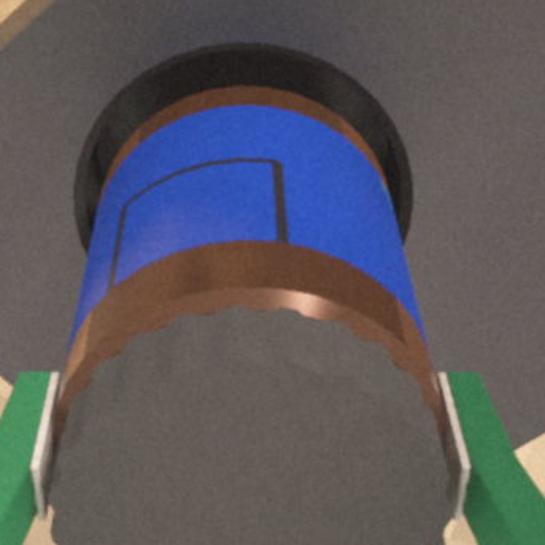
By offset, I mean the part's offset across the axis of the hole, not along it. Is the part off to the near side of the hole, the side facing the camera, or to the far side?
far
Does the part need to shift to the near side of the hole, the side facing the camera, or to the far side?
near
